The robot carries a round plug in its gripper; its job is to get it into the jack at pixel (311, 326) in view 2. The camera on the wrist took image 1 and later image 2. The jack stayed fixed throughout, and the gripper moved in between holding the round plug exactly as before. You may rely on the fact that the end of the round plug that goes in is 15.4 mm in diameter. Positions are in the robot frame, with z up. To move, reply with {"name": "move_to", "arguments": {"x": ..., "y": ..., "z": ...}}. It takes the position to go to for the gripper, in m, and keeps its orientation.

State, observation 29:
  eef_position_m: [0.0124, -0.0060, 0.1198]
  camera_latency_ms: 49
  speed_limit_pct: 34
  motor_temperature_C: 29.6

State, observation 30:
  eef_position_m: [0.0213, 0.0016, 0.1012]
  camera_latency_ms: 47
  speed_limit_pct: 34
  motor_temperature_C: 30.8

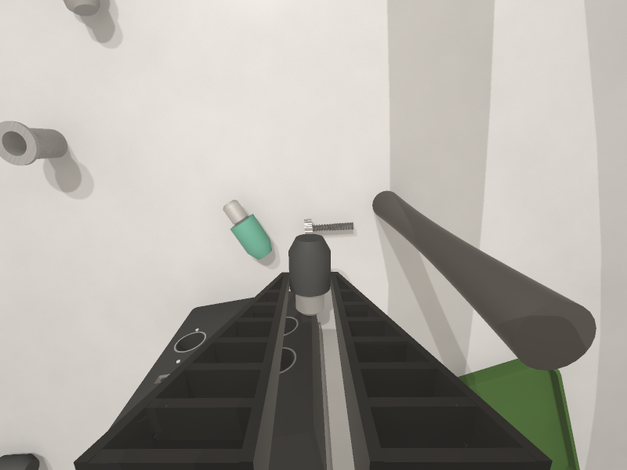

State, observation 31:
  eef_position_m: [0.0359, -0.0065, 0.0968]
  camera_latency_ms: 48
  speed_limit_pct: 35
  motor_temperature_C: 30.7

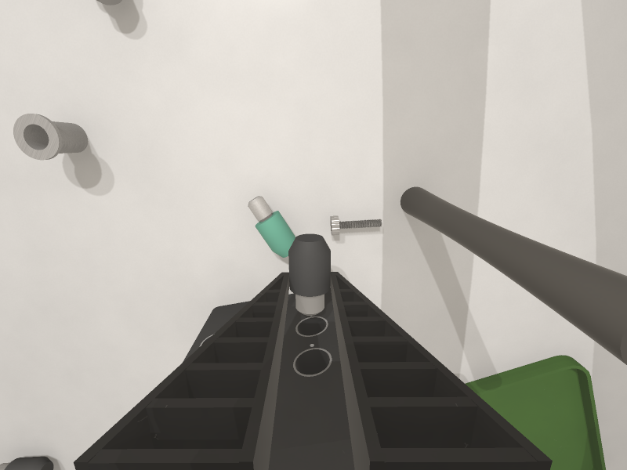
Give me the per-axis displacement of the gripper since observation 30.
[0.0146, -0.0081, -0.0044]
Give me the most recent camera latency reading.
48 ms
